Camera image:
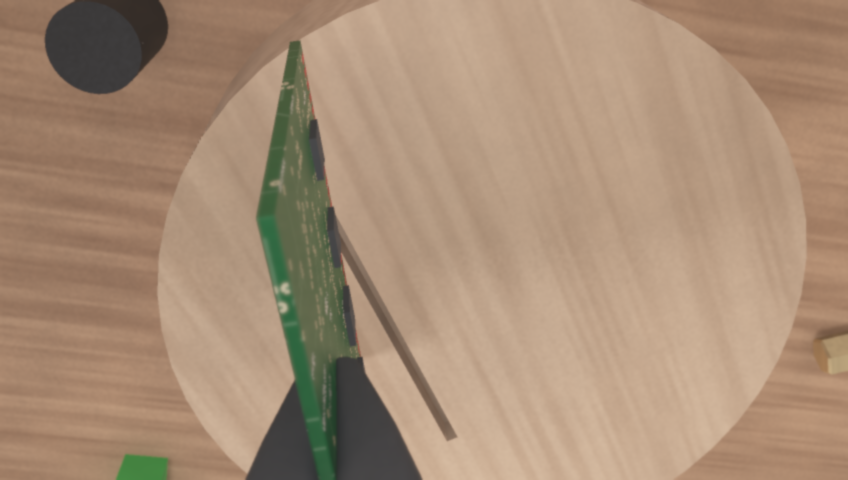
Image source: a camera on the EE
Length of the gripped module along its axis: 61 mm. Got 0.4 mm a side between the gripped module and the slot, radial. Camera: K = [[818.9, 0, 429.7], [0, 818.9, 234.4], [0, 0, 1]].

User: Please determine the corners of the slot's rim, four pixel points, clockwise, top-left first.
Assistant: (301, 182), (314, 176), (457, 436), (446, 440)
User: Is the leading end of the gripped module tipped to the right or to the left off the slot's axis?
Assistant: Left
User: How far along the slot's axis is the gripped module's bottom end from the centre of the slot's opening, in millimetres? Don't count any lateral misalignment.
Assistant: 5.6 mm
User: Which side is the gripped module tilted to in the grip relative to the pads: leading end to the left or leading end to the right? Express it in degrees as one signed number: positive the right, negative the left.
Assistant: 0
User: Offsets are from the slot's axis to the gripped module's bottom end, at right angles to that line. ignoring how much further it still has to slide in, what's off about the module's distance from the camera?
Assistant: it's too close
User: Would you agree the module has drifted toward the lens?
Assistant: Yes
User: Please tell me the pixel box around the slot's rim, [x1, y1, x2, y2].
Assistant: [301, 176, 457, 440]
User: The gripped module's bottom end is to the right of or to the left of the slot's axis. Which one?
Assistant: Left
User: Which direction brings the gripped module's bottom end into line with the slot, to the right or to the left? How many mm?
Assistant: 9.6 mm right
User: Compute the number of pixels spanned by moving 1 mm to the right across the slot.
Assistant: 5.4
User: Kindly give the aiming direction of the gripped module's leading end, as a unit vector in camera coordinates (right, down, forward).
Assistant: [-0.11, -0.45, 0.89]
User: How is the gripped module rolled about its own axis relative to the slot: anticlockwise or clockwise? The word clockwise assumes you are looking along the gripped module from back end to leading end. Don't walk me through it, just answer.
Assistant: Clockwise
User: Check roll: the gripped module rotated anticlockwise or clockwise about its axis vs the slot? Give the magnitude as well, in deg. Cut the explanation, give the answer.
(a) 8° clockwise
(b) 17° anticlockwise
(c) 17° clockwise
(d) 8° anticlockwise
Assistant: c
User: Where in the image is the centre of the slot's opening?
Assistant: (386, 320)
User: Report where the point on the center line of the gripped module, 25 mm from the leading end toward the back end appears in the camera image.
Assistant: (331, 304)
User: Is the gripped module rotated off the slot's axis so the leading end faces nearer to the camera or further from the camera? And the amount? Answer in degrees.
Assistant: 1° nearer
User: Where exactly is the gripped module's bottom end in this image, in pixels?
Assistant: (331, 225)
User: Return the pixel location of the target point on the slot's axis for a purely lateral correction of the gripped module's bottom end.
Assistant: (387, 336)
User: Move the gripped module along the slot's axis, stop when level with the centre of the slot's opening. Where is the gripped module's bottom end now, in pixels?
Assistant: (332, 211)
